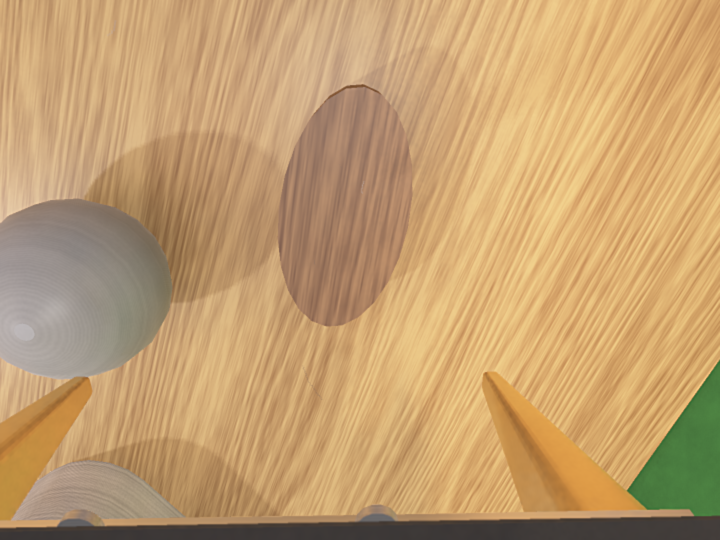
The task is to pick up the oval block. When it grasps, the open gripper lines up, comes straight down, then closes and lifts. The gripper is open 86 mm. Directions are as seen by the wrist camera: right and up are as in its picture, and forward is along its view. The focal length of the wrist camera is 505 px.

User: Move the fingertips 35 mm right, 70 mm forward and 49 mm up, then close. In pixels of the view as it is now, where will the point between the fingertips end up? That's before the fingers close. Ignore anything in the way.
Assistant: (412, 203)

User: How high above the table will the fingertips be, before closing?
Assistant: 8 mm

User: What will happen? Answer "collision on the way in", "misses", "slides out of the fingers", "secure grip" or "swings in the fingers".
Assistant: collision on the way in

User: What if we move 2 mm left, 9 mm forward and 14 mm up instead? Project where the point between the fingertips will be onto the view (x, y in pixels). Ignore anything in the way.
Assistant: (283, 313)

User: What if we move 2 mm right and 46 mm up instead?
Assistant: (296, 171)

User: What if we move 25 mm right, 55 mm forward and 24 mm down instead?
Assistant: (389, 416)
